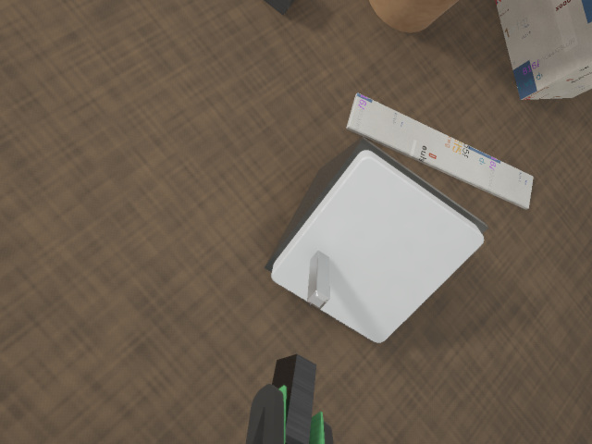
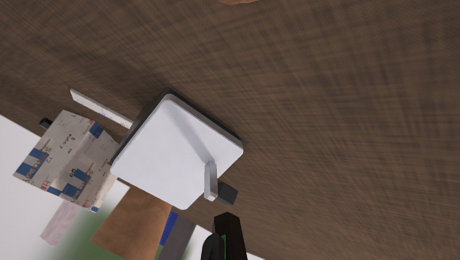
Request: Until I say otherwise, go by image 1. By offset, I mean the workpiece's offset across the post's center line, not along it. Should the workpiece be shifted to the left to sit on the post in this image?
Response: No
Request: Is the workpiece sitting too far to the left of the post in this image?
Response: Yes
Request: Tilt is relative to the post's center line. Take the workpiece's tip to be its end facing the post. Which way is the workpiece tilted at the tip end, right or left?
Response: Right
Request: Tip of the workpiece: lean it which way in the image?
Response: Left
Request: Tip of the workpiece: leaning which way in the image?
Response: Right
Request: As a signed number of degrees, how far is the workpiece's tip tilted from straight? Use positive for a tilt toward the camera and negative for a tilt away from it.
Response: +3.4°
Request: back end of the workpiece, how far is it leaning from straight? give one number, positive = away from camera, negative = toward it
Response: +3.4°
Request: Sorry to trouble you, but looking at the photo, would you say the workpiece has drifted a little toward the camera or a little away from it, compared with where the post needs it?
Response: away
